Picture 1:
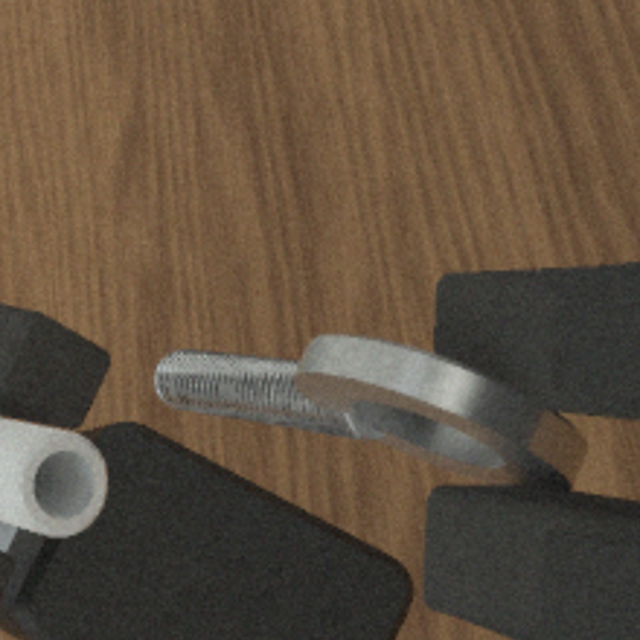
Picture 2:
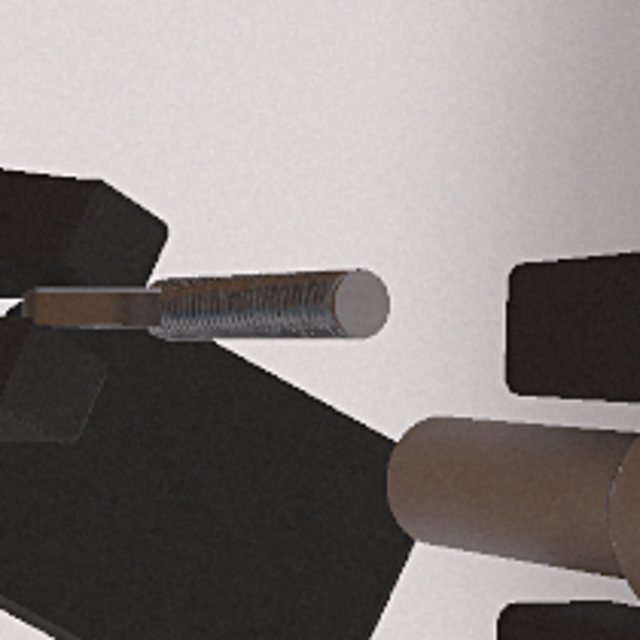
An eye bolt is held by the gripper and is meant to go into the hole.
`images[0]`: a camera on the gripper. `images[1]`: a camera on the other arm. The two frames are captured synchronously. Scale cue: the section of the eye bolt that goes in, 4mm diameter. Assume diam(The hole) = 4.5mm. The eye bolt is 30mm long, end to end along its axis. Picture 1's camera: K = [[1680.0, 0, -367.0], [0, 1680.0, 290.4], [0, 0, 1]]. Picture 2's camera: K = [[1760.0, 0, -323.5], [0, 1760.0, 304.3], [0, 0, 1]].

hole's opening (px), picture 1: (64, 485)
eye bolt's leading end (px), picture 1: (180, 379)
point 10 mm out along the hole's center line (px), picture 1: (152, 507)
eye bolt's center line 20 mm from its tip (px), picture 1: (388, 406)
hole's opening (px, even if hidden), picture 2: (433, 479)
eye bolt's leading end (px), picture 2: (362, 304)
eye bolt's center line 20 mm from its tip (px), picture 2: (156, 308)
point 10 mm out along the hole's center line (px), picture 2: (307, 463)
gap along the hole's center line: 2.6 mm
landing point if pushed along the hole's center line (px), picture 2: (396, 304)
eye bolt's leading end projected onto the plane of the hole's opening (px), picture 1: (157, 376)
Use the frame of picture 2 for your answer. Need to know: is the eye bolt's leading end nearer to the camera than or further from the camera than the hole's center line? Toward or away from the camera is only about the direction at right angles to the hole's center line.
nearer
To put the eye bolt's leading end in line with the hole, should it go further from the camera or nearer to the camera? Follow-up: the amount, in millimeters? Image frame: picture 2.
3.2 mm further
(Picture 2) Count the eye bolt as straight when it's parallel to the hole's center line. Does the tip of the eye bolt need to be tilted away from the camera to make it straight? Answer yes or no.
yes
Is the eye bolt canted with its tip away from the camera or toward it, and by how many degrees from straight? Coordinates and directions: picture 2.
Tip toward the camera, 2.2°
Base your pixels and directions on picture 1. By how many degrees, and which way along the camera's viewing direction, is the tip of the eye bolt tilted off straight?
2.3° away from the camera
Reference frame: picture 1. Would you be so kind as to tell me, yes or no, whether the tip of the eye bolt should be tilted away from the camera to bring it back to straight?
No
